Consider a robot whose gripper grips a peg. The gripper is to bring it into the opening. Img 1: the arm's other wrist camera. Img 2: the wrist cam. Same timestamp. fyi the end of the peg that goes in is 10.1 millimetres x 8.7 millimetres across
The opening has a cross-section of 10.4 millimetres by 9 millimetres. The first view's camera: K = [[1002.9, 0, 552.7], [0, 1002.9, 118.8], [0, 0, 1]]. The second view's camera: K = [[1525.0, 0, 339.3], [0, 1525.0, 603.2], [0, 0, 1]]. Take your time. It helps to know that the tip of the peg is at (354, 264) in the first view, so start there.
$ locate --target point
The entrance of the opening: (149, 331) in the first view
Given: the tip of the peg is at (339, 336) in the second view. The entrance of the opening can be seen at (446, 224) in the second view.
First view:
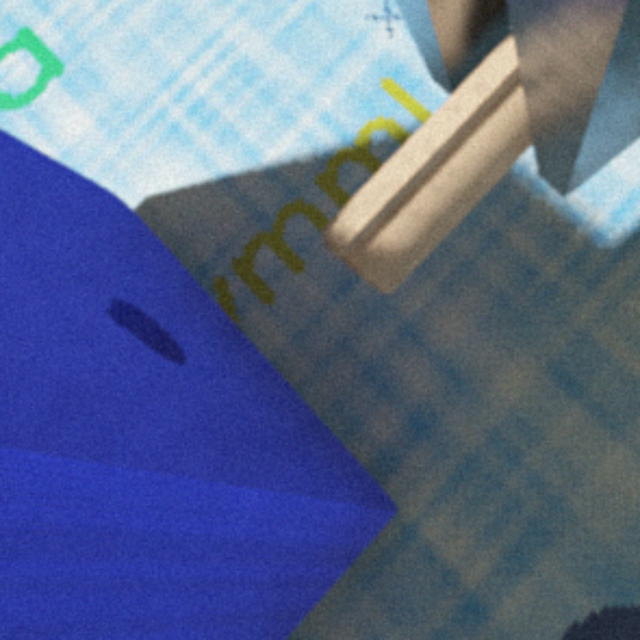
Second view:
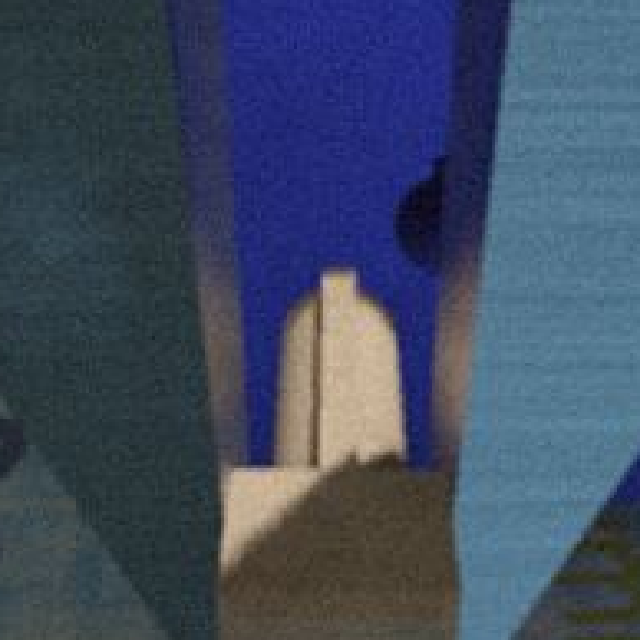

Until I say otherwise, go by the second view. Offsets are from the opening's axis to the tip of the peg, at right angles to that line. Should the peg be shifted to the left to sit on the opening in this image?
No

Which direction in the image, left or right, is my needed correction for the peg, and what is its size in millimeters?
Right, 10.1 mm

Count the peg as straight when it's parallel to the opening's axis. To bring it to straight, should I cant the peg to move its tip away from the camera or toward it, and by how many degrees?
Tip toward the camera, 4°

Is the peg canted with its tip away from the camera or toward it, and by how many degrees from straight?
Tip away from the camera, 4°

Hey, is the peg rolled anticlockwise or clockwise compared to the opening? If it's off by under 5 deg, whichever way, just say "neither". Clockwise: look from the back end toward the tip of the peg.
neither

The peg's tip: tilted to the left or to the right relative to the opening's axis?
Right

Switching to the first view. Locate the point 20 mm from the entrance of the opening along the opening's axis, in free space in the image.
(303, 172)

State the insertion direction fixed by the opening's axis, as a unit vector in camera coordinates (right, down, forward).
[-0.67, 0.72, -0.17]

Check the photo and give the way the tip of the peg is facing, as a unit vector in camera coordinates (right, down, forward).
[-0.68, 0.72, -0.10]

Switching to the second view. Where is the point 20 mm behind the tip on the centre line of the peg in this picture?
(339, 456)

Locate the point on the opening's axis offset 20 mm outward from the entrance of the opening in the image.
(472, 328)

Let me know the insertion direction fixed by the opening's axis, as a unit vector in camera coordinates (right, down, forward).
[-0.04, -0.59, 0.80]

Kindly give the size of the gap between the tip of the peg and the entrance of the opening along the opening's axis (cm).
1.71

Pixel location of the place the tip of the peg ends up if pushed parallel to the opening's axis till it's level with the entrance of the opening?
(331, 247)

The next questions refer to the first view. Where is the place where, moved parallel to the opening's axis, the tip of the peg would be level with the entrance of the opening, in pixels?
(221, 407)
